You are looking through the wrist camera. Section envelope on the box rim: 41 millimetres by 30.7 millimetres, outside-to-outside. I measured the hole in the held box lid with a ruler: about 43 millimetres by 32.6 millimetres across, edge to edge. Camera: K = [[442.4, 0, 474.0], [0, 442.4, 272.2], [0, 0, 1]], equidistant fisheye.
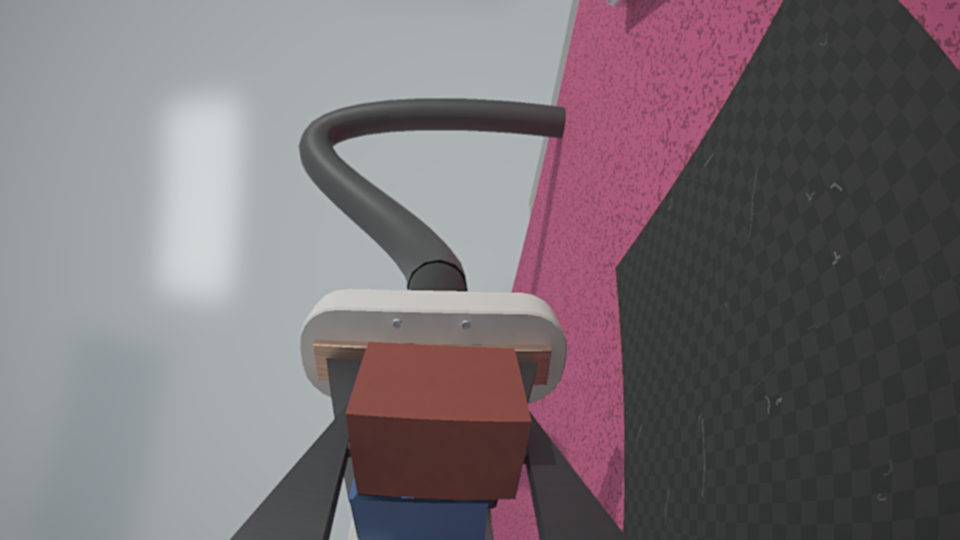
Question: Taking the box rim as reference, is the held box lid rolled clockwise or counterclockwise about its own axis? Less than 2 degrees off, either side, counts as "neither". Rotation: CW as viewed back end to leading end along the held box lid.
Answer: neither
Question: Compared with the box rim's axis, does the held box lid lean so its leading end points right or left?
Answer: Left
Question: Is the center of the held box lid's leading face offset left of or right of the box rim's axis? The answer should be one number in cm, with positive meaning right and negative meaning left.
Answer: 0.54
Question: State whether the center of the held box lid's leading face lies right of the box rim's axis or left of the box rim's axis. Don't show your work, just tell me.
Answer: Right
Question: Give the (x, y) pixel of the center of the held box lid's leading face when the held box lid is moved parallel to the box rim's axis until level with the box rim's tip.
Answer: (437, 467)
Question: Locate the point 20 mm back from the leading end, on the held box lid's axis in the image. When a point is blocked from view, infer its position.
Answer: (438, 408)
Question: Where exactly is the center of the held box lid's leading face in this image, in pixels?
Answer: (437, 456)
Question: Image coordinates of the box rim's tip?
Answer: (420, 468)
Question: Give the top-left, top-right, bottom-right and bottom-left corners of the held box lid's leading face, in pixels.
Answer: (373, 417), (503, 422), (515, 500), (356, 493)
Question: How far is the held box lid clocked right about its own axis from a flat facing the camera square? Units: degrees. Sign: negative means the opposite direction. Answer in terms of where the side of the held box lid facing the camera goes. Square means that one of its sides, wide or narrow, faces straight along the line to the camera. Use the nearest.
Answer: 0
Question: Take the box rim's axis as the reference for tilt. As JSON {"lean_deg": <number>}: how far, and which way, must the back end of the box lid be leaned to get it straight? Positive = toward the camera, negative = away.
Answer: {"lean_deg": -3}
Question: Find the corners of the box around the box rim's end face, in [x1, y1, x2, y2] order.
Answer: [348, 435, 488, 503]
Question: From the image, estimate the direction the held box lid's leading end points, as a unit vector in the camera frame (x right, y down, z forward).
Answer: [-0.07, 0.93, 0.37]
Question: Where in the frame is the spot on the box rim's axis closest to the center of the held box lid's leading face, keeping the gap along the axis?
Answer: (419, 457)
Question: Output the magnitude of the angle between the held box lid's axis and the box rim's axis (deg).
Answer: 4
